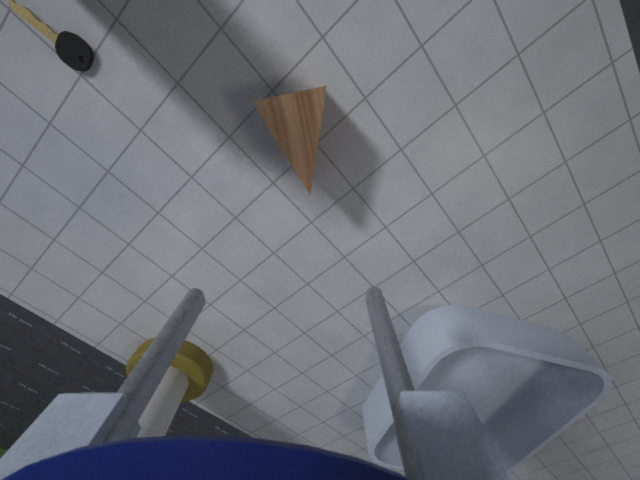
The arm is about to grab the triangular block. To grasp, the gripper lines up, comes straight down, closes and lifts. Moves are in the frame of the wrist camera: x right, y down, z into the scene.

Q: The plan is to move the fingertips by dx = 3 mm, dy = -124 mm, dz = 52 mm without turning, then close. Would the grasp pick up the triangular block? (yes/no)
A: no
